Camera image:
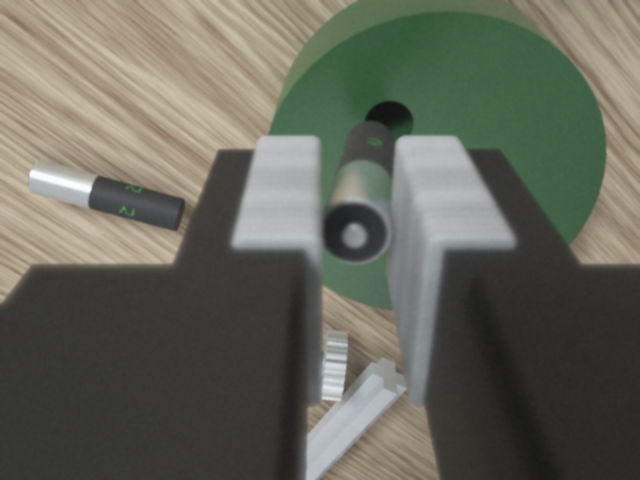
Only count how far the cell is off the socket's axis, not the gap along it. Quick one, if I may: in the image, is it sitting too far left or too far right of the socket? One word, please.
left
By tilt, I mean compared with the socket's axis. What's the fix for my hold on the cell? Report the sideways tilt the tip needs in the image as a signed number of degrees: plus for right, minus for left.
-3°
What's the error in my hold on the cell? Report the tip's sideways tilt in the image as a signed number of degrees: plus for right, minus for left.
3°
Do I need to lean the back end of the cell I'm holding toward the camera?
No.
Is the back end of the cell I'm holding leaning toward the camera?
Yes.
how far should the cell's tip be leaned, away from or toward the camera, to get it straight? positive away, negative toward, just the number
-9°
